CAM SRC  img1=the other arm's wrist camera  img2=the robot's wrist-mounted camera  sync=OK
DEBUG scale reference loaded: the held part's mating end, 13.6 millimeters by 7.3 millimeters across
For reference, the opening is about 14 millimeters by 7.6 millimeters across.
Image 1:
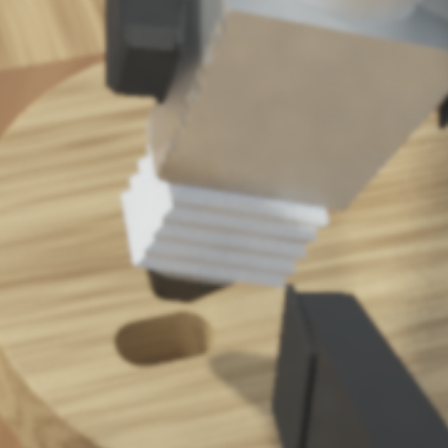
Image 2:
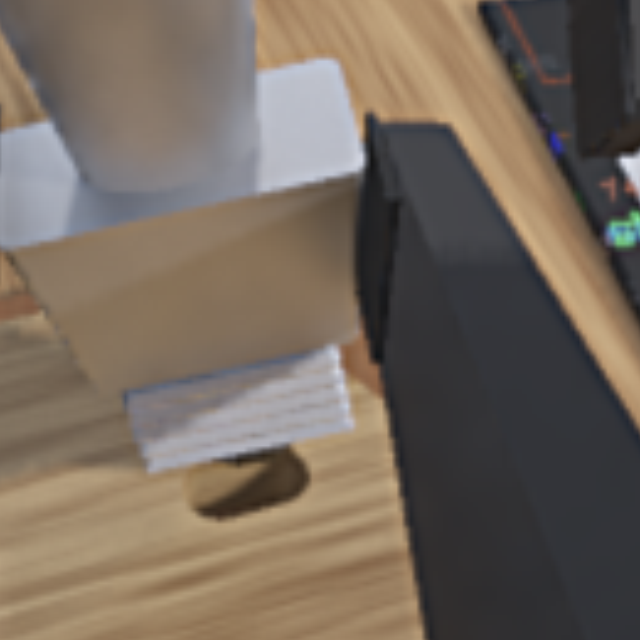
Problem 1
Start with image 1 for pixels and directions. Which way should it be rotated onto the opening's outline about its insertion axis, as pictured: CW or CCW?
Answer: CCW
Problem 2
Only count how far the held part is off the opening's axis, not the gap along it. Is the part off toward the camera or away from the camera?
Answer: away from the camera
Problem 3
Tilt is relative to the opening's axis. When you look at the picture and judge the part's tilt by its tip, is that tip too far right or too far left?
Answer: The tip is too far left.
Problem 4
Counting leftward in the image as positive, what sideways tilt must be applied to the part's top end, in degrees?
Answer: 11.6°
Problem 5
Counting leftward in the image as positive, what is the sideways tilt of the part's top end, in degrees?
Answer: -11.6°
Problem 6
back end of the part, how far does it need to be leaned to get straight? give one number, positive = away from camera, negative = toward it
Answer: -8.1°
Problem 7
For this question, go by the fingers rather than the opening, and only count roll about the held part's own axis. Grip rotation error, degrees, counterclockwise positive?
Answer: +8.0°
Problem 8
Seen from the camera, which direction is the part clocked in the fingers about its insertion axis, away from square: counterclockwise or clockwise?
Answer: counterclockwise
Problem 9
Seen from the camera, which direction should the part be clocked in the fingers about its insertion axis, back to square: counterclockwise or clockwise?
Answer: clockwise
